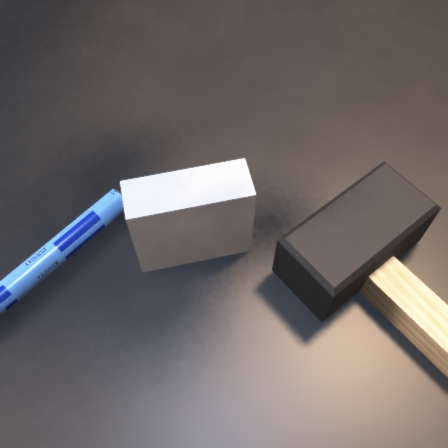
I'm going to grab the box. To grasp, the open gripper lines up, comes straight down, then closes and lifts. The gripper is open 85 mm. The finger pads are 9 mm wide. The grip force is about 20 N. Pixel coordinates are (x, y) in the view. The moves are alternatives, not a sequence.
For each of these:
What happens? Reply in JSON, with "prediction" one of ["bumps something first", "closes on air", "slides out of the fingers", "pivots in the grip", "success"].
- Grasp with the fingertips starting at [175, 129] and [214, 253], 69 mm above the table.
{"prediction": "closes on air"}
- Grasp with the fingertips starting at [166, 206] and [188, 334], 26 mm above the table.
{"prediction": "success"}
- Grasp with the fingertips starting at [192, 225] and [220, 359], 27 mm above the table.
{"prediction": "bumps something first"}
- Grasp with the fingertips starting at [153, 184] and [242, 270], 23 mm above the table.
{"prediction": "success"}
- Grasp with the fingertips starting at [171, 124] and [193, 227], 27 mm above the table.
{"prediction": "bumps something first"}
